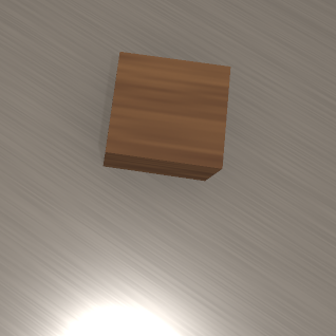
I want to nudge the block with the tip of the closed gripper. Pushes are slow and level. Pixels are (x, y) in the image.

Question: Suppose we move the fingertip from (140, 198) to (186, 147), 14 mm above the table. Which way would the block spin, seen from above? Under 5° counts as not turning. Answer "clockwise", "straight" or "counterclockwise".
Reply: counterclockwise
